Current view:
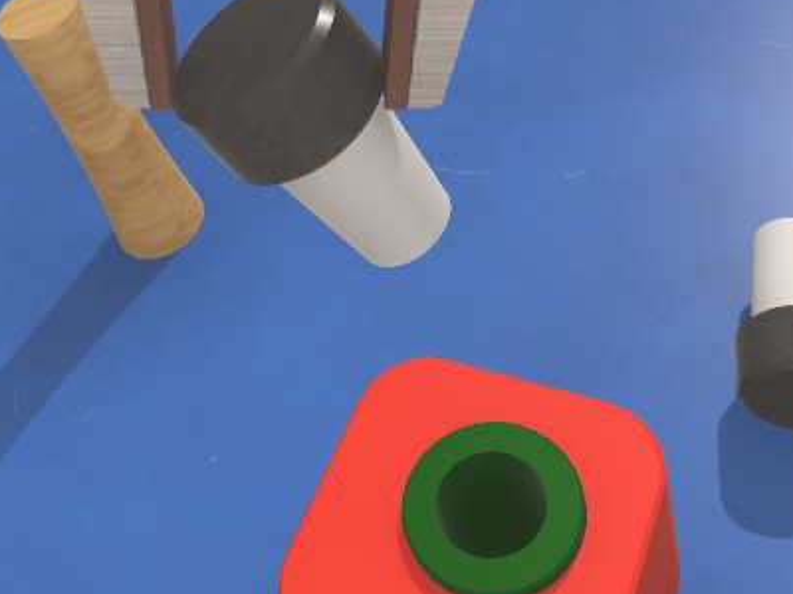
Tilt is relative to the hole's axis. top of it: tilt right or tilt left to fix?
right
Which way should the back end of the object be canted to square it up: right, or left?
It should be canted right.
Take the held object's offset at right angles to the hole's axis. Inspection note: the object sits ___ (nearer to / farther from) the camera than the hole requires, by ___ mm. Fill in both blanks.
Farther from, 11.7 mm
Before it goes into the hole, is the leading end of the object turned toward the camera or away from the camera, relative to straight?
toward
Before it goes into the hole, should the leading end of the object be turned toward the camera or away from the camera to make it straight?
away
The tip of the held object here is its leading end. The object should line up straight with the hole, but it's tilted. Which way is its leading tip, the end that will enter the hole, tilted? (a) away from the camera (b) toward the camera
b
